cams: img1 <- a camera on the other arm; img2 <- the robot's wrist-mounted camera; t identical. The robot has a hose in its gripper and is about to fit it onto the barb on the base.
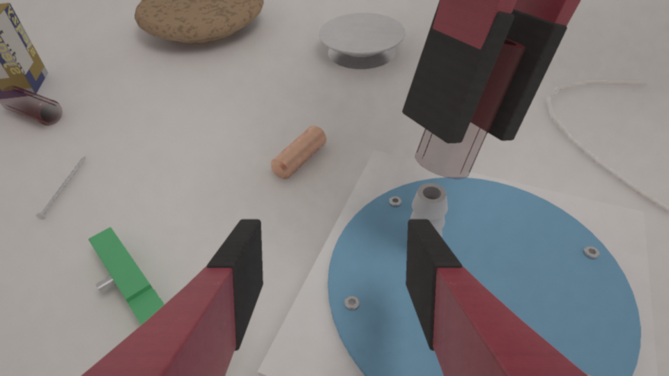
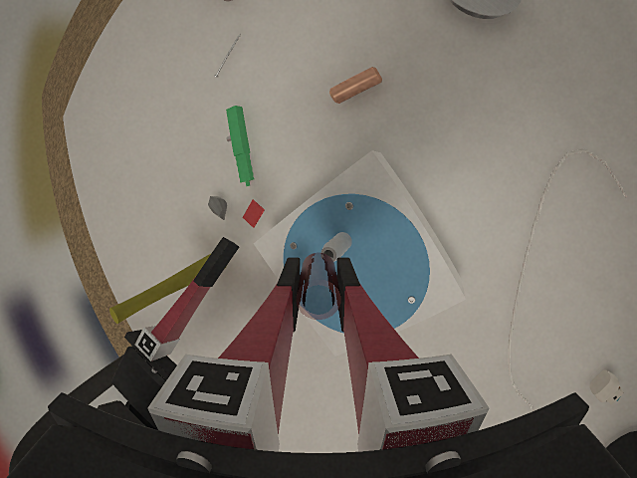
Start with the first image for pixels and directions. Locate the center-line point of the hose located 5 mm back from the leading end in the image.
(447, 151)
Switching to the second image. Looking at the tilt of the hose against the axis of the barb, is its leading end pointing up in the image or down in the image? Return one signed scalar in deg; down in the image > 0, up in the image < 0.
5
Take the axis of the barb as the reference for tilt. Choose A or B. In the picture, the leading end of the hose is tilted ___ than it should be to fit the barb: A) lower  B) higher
A
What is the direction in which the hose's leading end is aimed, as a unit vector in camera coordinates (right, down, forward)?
[0.00, -0.21, 0.98]
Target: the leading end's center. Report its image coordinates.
(318, 268)
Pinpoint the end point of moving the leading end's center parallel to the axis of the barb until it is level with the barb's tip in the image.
(328, 259)
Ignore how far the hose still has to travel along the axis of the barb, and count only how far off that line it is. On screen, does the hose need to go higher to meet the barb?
Yes
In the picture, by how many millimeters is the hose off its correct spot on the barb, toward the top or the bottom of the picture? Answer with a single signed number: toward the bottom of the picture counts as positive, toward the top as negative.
+2.6 mm
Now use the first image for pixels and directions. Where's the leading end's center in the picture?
(441, 165)
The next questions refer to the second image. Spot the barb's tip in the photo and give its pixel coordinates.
(328, 255)
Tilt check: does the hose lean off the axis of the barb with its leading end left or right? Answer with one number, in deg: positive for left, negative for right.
22
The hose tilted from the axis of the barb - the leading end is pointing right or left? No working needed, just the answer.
left
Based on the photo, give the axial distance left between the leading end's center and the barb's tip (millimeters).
14.8 mm
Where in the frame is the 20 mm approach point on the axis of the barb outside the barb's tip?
(315, 267)
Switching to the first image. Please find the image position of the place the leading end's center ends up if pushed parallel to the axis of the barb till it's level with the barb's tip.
(436, 197)
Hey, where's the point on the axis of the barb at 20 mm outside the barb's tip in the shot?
(439, 147)
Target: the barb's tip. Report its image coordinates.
(431, 192)
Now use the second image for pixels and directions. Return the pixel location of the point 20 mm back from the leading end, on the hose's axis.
(318, 282)
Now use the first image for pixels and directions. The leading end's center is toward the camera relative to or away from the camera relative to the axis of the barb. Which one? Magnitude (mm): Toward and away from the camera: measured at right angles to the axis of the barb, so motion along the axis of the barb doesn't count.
toward, 2.0 mm
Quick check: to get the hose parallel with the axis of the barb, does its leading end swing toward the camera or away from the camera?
away
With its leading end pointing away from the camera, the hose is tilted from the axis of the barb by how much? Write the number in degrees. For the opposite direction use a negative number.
-19
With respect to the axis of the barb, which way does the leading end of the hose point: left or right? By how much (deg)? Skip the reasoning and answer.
left, 12°
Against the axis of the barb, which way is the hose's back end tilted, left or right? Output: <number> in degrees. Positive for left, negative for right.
-12
